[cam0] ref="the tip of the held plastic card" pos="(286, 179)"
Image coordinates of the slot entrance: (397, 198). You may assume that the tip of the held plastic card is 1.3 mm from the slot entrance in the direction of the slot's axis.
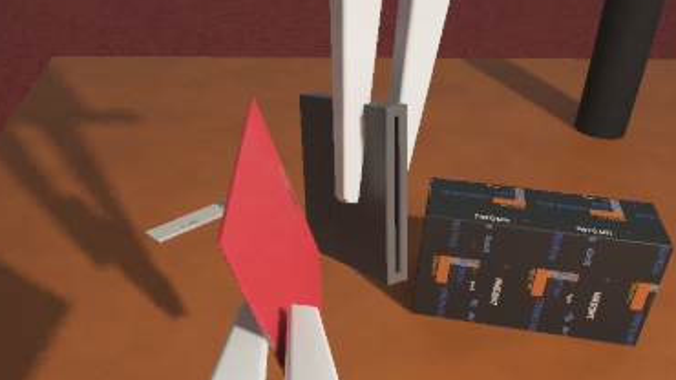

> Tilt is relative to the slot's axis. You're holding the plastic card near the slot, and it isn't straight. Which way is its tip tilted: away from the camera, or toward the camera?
away
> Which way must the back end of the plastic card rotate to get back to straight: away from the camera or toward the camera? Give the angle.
Away from the camera, 26°
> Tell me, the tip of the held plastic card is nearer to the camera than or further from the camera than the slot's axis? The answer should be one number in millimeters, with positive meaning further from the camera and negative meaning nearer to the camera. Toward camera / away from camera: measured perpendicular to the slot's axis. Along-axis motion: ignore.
-45.6
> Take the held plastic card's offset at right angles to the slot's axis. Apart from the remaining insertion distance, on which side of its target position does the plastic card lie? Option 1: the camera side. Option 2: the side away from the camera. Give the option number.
1
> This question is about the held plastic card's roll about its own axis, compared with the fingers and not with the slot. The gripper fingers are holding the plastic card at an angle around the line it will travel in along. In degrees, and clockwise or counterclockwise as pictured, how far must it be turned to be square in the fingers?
25 degrees, clockwise
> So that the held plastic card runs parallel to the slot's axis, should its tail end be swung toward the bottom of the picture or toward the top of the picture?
up
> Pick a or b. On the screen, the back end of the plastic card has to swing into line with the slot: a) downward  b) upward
b
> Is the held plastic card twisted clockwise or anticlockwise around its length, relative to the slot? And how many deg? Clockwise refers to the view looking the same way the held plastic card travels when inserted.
anticlockwise, 20°
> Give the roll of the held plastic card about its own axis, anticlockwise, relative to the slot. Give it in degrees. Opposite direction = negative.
+20
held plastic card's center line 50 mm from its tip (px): (282, 262)
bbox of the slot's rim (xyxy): [395, 118, 400, 272]
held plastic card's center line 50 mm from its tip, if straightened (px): (392, 216)
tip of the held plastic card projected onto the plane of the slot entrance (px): (284, 178)
